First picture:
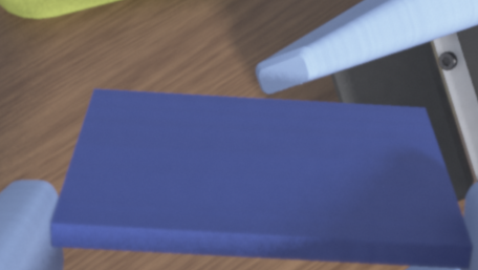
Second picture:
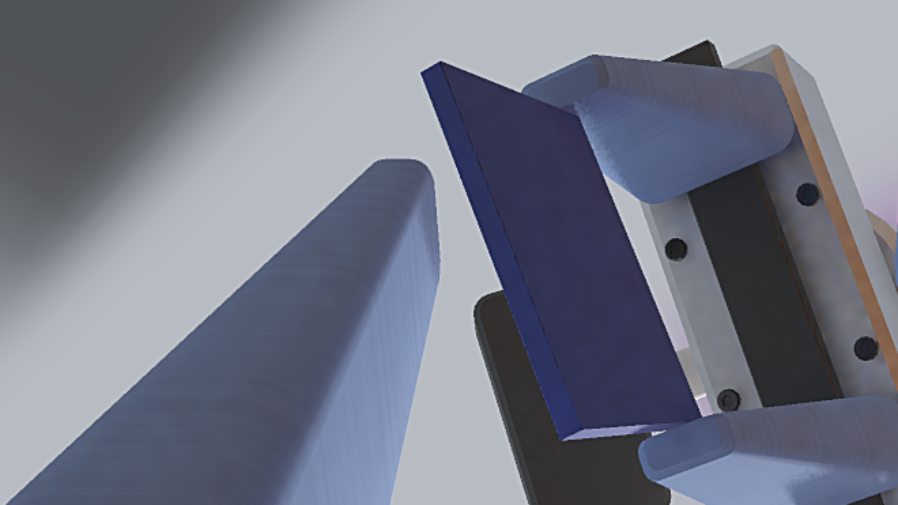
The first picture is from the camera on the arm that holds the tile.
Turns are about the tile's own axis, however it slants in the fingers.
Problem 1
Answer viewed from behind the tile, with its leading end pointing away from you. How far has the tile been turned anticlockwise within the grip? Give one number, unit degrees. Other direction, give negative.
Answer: -3.6
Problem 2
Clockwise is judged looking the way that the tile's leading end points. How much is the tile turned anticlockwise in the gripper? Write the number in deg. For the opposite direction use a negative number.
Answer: -3.6
